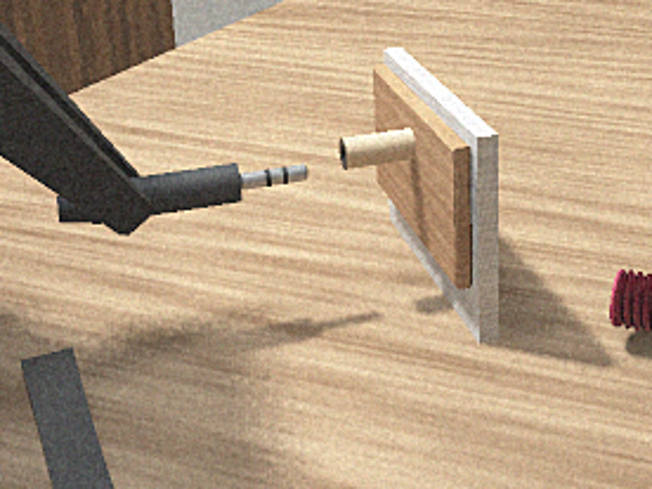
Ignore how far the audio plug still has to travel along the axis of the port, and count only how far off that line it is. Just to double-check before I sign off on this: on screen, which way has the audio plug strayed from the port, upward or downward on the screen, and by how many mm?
Downward, 2.5 mm
